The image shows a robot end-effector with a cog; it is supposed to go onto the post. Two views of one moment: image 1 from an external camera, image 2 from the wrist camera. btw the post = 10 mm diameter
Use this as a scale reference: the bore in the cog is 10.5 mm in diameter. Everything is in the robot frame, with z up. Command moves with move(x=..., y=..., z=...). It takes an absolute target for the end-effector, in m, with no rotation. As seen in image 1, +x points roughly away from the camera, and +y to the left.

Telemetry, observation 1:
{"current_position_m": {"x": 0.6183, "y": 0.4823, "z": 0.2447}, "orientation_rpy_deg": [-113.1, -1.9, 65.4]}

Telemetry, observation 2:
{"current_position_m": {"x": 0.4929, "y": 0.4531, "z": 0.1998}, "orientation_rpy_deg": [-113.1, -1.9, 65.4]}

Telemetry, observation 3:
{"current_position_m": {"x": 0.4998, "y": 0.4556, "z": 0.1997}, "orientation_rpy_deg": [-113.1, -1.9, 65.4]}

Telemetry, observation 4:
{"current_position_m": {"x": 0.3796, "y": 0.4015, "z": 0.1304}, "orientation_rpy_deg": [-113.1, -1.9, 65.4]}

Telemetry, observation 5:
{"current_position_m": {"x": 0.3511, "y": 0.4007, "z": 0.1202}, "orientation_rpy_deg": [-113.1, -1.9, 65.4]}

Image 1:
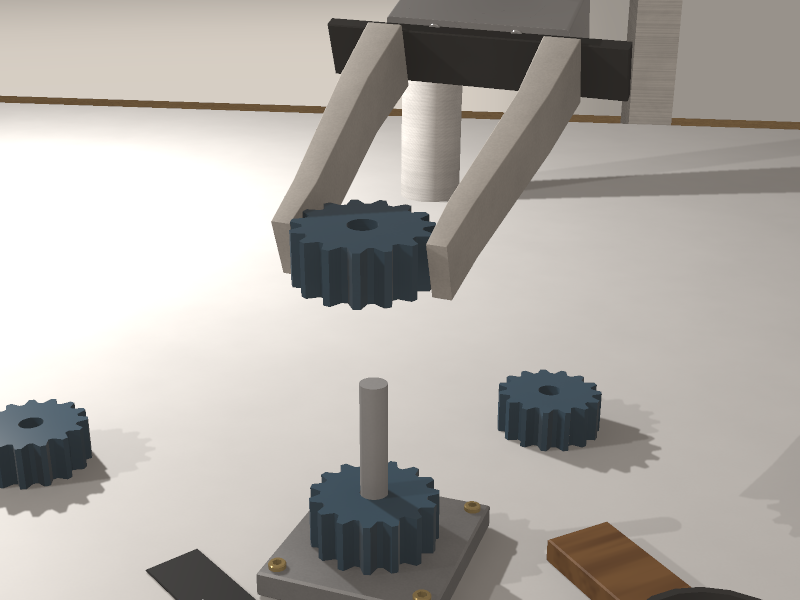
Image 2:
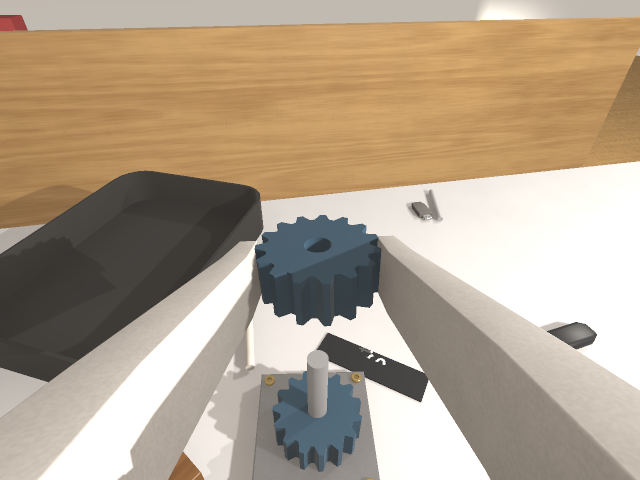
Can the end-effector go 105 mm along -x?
move(x=0.2461, y=0.4007, z=0.1202)

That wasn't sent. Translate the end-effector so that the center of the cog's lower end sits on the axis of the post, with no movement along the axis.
move(x=0.3569, y=0.3973, z=0.1202)
